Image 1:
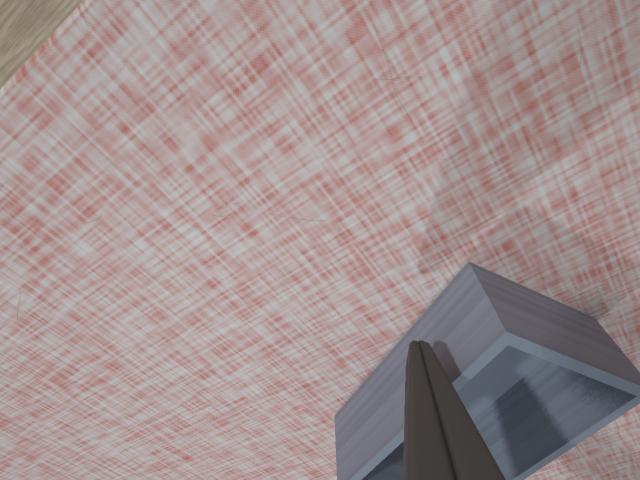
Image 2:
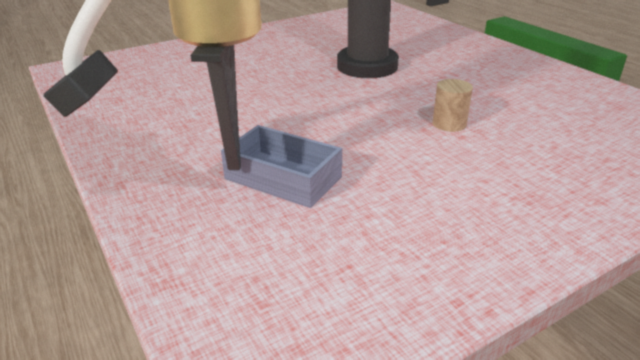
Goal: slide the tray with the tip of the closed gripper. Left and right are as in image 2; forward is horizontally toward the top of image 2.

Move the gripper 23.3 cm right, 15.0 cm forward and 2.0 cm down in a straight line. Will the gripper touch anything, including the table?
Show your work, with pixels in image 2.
Path of the gripper's tip: [234, 169] to [448, 114]
Height above the table: 2.5 cm to 0.6 cm
After 0.6 cm, a finger hits the tray at [245, 158].
Answer: Yes.
